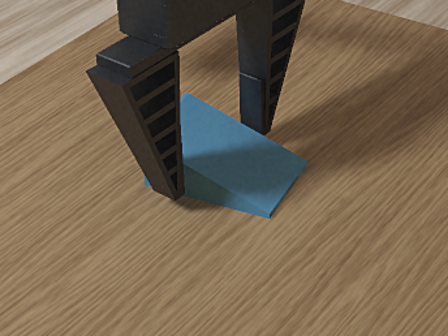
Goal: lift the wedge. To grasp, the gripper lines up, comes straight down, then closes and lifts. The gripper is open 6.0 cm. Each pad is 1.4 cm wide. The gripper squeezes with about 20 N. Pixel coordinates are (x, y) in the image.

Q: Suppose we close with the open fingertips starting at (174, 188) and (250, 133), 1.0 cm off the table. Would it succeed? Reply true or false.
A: true
